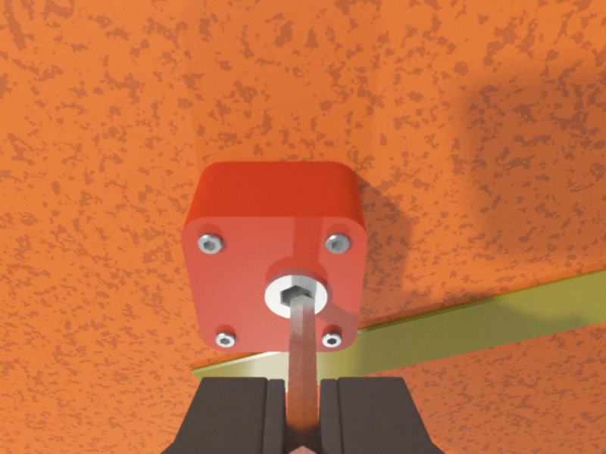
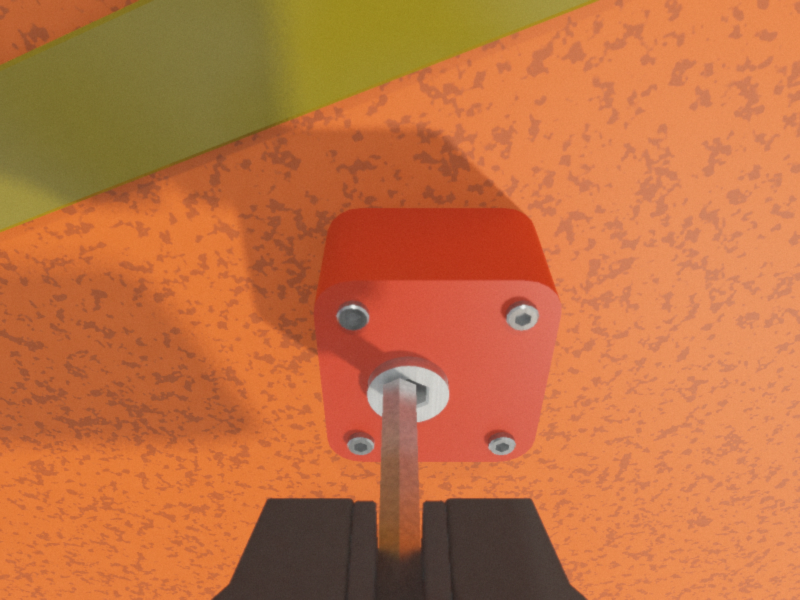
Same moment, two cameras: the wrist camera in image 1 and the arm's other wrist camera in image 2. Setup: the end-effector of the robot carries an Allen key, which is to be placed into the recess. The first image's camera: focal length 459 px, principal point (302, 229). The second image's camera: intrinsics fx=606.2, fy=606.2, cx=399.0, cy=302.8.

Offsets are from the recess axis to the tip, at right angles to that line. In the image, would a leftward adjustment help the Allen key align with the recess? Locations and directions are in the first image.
Yes
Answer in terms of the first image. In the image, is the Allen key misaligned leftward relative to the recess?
No
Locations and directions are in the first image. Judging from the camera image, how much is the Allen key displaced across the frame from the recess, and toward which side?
1.3 mm toward the right
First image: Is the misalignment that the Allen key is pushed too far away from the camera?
Yes
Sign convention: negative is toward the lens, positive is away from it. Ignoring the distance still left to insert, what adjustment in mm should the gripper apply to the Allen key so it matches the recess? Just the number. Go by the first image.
-1.4
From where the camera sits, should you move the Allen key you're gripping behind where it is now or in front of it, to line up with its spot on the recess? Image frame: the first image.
In front
